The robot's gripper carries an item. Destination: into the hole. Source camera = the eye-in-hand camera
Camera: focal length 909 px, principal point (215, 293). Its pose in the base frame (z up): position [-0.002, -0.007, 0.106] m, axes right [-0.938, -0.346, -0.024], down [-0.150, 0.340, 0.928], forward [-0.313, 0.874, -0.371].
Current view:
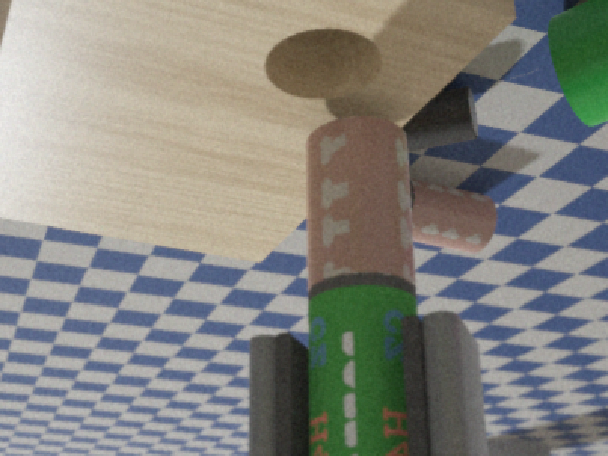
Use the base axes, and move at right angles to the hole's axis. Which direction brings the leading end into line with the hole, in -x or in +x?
+x
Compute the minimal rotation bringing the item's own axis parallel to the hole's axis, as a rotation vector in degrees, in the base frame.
[0, 0, 0]
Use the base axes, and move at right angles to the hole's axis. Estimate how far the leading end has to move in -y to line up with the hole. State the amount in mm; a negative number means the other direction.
9.9
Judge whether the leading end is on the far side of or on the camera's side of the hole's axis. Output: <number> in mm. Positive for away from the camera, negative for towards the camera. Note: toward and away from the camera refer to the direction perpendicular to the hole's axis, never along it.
13.5
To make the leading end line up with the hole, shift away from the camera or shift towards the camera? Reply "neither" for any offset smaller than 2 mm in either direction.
towards
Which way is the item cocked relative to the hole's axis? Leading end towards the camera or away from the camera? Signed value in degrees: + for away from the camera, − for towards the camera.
0
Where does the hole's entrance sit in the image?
(322, 65)
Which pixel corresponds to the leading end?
(355, 141)
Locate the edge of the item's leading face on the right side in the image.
(406, 138)
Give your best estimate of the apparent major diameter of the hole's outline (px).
118 px
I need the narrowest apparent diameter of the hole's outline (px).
70 px
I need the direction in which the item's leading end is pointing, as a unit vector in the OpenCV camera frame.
[0.02, -0.93, 0.37]
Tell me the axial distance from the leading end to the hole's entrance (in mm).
3.5 mm
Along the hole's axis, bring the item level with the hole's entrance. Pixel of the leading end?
(355, 120)
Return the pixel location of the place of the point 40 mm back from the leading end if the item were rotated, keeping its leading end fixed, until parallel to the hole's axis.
(366, 416)
